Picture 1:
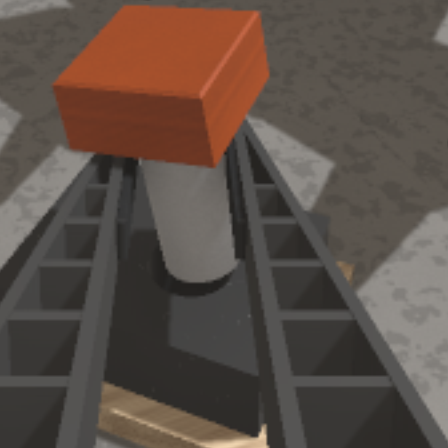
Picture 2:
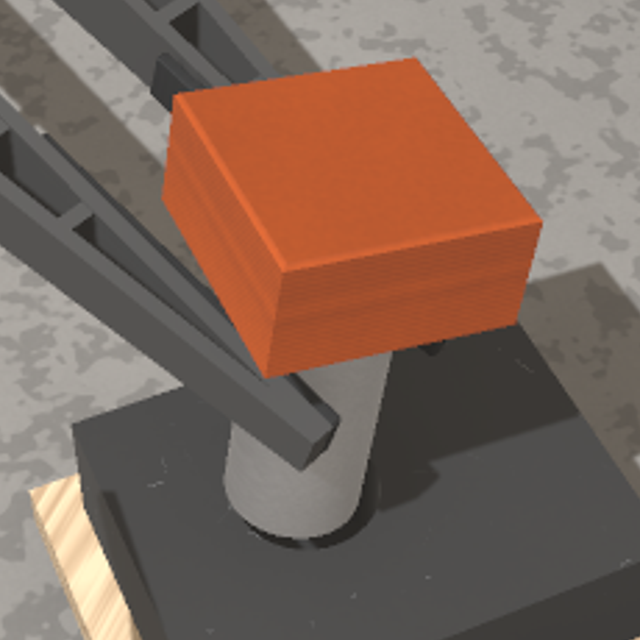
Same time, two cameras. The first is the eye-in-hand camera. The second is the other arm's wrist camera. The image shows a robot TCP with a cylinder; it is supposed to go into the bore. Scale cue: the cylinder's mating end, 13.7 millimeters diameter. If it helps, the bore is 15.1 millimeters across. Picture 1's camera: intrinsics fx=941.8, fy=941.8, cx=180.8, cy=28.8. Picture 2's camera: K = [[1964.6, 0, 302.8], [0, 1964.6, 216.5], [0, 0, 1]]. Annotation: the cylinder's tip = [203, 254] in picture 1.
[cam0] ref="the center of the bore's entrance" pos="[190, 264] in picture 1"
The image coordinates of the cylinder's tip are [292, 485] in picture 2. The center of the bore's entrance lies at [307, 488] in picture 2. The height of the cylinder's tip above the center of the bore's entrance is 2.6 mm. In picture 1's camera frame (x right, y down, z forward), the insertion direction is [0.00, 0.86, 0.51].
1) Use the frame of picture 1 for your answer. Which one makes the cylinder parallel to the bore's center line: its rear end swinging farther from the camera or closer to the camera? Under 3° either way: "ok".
ok
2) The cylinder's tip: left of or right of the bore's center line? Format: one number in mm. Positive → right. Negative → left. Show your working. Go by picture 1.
Tip at [203, 254], bore at [190, 264]
Gap along the axis ≈ 2.6 mm
Pushed straight in, it lands at [203, 264]
Its miss has a component of 12.2 px right
Scale that way ≈ 5.69 px/mm
Offset = 12.2 / 5.69 = 2.1 mm
Answer: 2.1
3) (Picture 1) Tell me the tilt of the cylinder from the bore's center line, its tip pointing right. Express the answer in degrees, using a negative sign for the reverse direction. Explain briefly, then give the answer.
Tip at [203, 254]
30 mm back along its center line: [172, 112]
If it were straight, that would be at [205, 114]
The difference has a component of 32.8 px left
At about 6.31 px/mm, that's 32.8 / 6.31 = 5.2 mm
Its rear end leans asin(5.2 / 30) = 10° that way, so its tip points right
Answer: 10
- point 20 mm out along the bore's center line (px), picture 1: [191, 176]
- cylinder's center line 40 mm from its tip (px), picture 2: [351, 176]
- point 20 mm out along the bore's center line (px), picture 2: [305, 361]
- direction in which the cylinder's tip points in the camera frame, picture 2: [-0.13, 0.76, 0.63]
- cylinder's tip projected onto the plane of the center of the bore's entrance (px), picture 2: [292, 500]
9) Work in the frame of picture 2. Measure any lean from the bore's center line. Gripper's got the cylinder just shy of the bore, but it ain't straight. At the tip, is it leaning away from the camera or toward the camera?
Toward
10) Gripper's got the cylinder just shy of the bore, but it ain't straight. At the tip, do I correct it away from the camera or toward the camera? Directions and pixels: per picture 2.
Away
